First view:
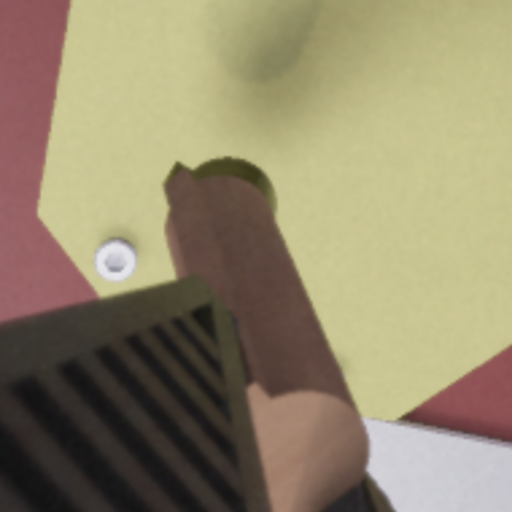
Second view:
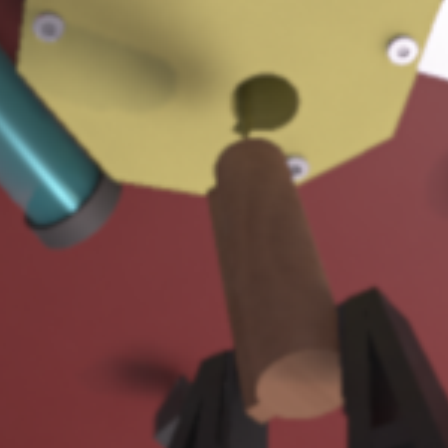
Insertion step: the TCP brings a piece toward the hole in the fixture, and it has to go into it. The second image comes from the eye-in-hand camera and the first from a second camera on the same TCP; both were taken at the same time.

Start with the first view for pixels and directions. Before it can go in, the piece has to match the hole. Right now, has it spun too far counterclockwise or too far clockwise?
clockwise

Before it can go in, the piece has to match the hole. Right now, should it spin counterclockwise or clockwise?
counterclockwise

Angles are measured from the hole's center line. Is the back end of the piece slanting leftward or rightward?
It slants rightward.

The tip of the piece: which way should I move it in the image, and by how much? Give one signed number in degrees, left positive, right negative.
-4°

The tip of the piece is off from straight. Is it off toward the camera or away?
toward

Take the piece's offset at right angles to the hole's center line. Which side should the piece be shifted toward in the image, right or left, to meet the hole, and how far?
Right, 1.4 mm

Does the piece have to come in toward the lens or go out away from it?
out
